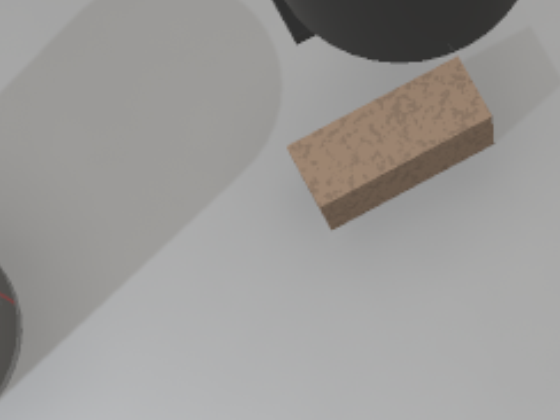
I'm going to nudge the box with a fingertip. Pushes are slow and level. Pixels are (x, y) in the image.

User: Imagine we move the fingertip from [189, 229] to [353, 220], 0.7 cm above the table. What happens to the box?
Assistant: It slides, and turns counterclockwise by about 15° (seen from above).
